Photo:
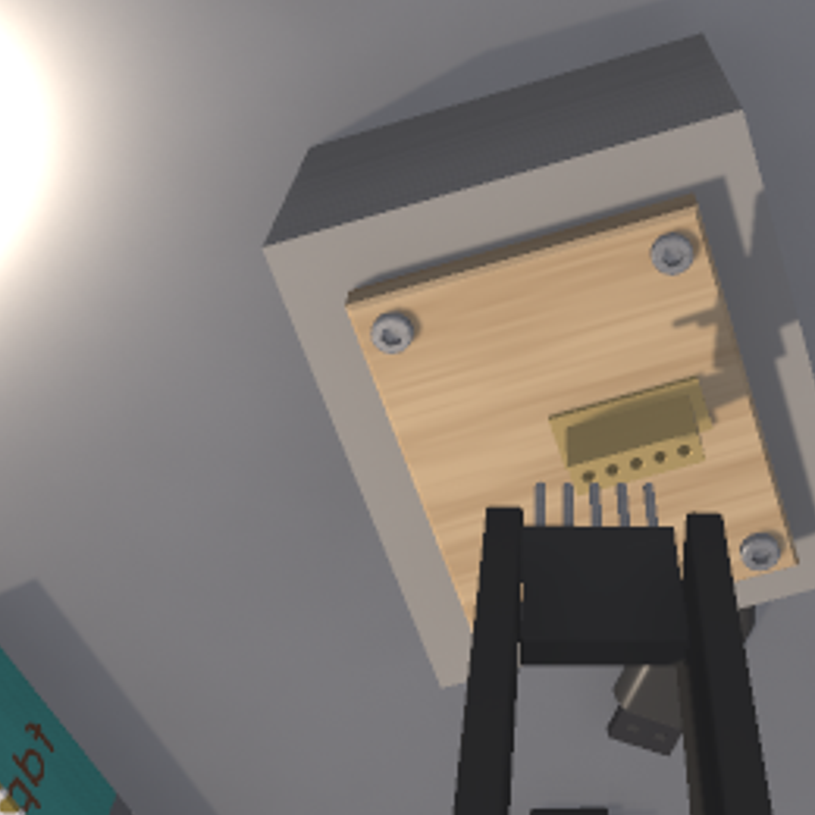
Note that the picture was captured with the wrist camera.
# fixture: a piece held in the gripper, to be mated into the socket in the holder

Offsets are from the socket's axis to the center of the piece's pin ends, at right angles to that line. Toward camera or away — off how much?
6.8 mm toward the camera.
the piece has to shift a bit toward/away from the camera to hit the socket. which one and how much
away, 6.8 mm
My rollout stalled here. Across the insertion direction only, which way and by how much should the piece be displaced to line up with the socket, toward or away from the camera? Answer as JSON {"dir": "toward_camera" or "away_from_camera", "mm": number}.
{"dir": "away_from_camera", "mm": 6.8}
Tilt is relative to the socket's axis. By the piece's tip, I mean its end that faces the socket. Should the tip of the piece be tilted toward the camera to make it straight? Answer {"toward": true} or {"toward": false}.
{"toward": false}
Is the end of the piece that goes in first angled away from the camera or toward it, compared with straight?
toward
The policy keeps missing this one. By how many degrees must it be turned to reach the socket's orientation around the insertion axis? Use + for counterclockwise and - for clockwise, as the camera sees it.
18°
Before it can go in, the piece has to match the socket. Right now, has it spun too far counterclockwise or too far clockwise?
clockwise
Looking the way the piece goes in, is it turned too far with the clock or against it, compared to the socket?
With it
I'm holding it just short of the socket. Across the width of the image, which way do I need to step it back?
To the right.
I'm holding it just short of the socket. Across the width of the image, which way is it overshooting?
To the left.
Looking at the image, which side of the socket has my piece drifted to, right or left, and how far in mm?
Left, 6.0 mm
